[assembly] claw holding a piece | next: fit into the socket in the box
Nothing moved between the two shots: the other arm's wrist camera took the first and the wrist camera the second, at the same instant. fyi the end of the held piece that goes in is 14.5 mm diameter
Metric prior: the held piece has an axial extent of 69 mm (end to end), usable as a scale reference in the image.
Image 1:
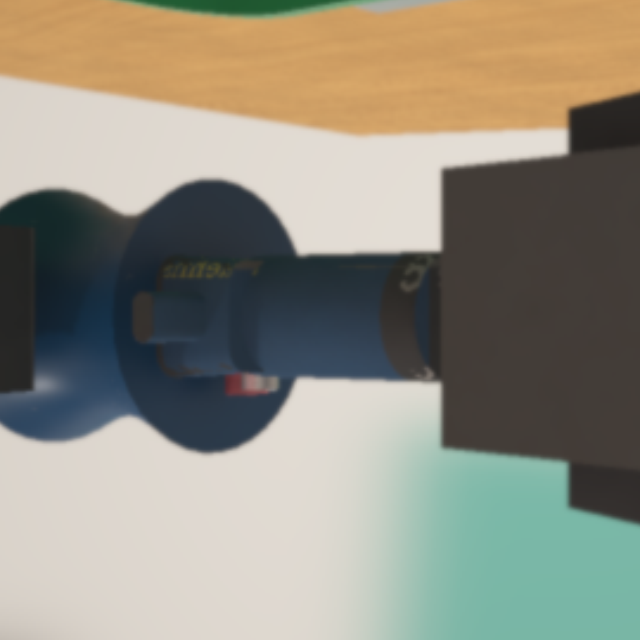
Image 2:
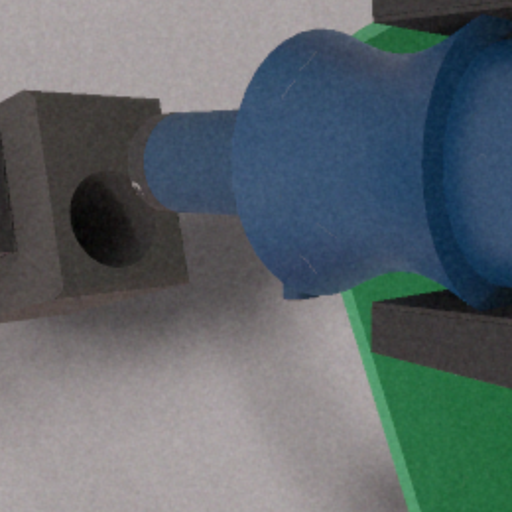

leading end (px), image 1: [449, 316]
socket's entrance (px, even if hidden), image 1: [516, 317]
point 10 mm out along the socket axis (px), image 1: [444, 317]
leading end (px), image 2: [166, 162]
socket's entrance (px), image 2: [114, 218]
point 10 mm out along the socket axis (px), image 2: [153, 205]
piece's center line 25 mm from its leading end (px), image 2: [288, 162]
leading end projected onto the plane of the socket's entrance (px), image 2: [108, 185]
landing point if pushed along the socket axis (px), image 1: [552, 317]
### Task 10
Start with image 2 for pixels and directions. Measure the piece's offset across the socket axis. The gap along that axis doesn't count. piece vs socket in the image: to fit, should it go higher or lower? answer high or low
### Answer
low
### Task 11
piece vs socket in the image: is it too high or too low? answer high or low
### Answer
high
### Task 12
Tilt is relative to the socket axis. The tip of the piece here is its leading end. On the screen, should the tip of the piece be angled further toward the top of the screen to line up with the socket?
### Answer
No
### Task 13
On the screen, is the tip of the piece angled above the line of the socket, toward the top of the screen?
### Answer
Yes
